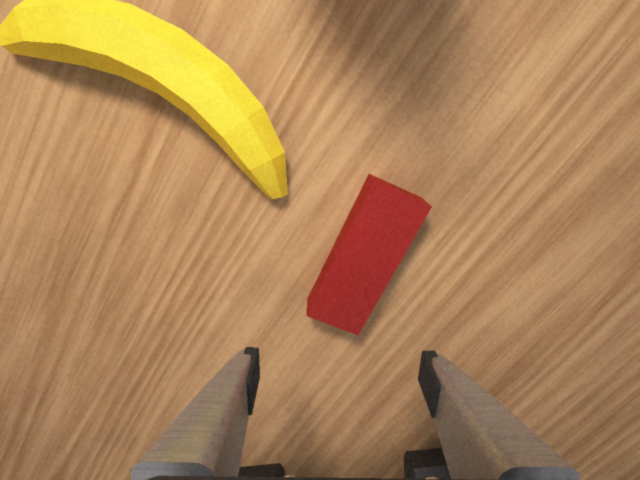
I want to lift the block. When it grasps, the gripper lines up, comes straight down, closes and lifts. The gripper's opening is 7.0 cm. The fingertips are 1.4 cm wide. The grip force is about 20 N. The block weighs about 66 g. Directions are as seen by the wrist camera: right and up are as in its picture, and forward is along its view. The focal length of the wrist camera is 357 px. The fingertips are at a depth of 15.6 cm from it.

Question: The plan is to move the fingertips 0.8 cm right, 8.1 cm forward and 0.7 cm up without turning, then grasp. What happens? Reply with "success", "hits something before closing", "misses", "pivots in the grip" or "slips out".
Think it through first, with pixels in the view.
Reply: Open fingertips: (292, 309) and (398, 311)
Their height above the table: 1.0 cm
Way in: clear.
The fingers overlap it by 1.2 cm from their tips.
Width at the pads: 4.0 cm
Once gripped, the pads press on it about 10° from head-on.
Weight: about 66 g
Center of mass: (363, 257), 4.1 cm horizontally from the middle of where it's gripped
The pads can hold that.
Answer: success

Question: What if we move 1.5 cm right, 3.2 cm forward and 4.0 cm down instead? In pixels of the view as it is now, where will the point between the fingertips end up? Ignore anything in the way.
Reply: (365, 418)

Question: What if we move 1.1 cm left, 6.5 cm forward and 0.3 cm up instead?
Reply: (316, 322)

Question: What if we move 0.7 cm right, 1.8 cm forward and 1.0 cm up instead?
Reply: (352, 329)

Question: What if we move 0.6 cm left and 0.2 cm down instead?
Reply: (325, 369)
